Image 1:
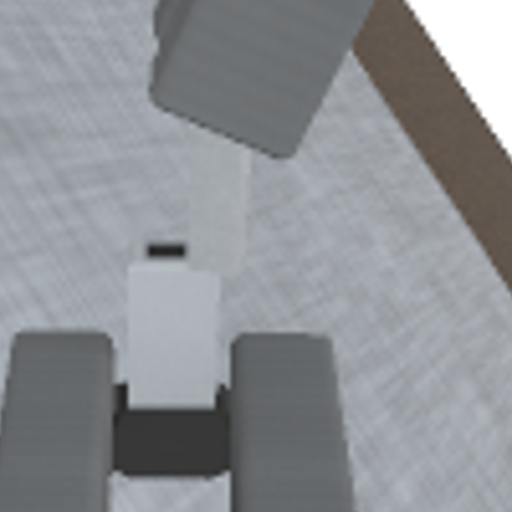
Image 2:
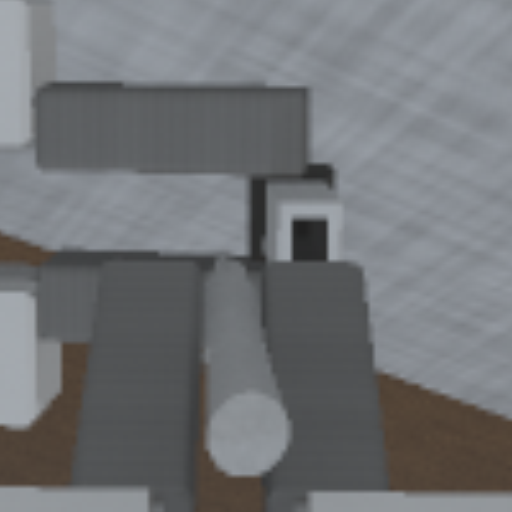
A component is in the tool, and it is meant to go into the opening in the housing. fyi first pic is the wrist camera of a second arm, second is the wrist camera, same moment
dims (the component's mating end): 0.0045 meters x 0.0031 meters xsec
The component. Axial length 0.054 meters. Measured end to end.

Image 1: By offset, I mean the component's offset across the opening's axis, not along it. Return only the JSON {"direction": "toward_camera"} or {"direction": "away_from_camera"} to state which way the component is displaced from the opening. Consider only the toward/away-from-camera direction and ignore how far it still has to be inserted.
{"direction": "toward_camera"}
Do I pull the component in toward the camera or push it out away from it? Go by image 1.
Push it out away from the camera, 10 mm.
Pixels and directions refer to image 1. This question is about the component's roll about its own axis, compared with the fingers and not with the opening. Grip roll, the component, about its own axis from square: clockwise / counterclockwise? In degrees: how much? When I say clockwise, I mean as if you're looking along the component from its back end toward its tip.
Hard to tell from this view: probably between 42.0 degrees clockwise and 10.0 degrees clockwise. I'd look again from closer, or from another side.
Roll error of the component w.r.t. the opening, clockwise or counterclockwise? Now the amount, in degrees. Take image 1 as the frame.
Unclear from this view: probably between 34.0 degrees clockwise and 2.0 degrees clockwise. I'd look again from closer, or from another side.
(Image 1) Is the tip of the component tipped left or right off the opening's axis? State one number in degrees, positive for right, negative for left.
-1.2
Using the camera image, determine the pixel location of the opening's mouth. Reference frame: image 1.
x=173, y=251
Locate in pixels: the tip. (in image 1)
x=215, y=267
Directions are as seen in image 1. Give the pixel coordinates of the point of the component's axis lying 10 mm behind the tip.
x=220, y=162
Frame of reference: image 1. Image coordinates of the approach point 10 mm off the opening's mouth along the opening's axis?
x=174, y=152
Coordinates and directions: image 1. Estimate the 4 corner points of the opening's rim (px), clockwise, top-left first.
x=148, y=244, x=199, y=245, x=199, y=258, x=147, y=257
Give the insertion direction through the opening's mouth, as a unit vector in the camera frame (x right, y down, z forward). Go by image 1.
[-0.01, 0.89, 0.45]
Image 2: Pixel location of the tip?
x=224, y=276
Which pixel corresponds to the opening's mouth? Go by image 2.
x=310, y=239
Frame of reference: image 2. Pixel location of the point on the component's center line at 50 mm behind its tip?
x=245, y=417
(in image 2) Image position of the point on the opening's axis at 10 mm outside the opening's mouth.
x=321, y=256
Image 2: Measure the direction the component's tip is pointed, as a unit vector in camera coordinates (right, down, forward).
[-0.02, -0.25, 0.97]
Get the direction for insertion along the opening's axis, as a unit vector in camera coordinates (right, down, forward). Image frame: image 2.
[-0.06, -0.23, 0.97]
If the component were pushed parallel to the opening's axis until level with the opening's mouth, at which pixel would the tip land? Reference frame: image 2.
x=223, y=272
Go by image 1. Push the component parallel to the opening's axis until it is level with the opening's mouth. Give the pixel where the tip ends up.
x=214, y=290
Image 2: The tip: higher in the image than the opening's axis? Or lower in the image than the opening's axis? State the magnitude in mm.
lower, 4 mm
